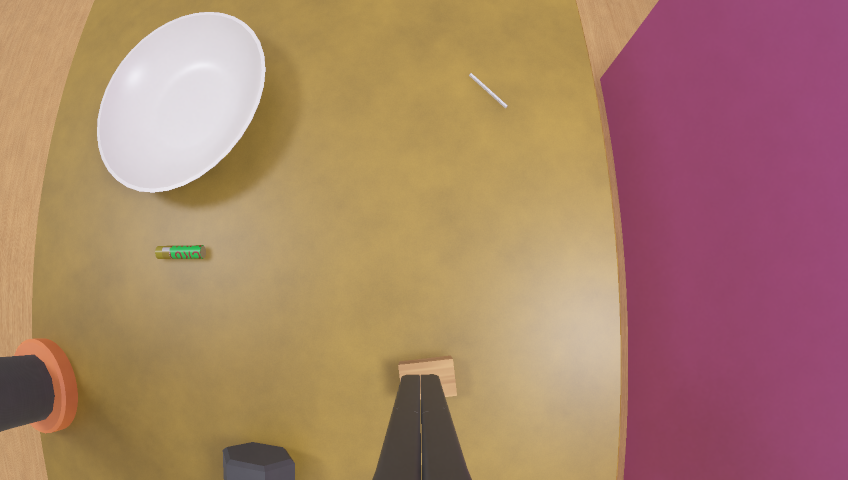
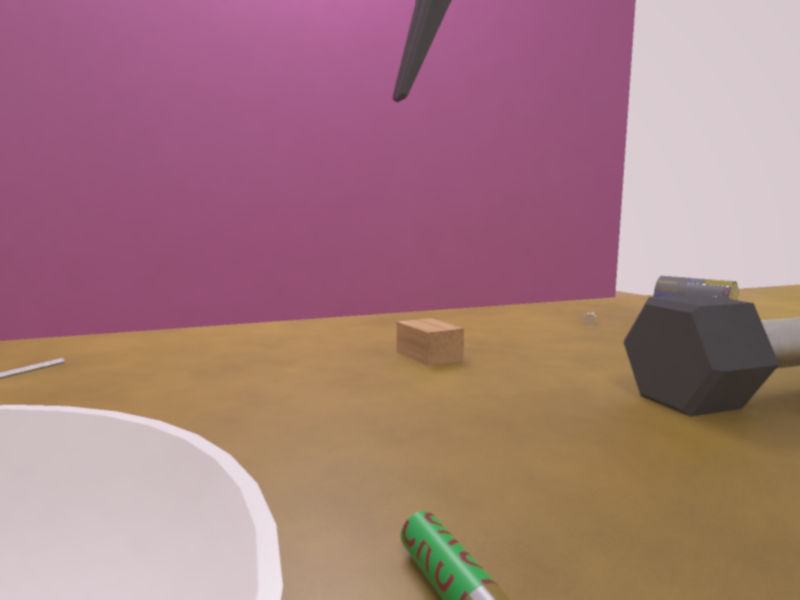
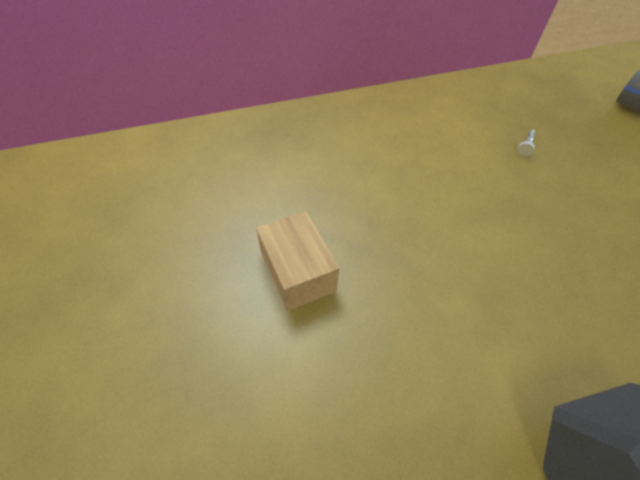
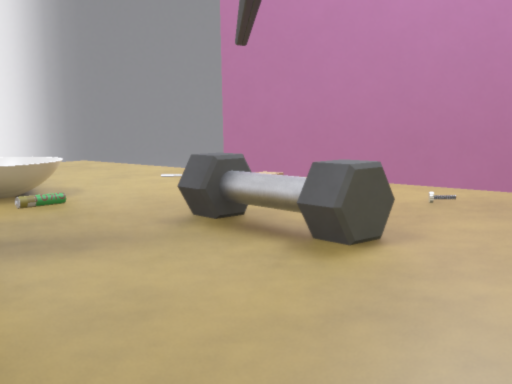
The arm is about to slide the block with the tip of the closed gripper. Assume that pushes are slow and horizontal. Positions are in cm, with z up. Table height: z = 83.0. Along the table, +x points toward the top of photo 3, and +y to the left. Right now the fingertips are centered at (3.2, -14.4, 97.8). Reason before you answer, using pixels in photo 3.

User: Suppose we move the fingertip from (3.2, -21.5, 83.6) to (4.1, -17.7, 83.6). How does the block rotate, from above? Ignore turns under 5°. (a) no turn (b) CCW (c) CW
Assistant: Center of mass: (296, 259)
Path: (404, 287) to (320, 269)
The line of the push goes through the center of mass.
The fingertip meets that side 38° from head-on, so it slides along it, and the force ends up left of the center of mass.
That turns it clockwise.
Answer: c
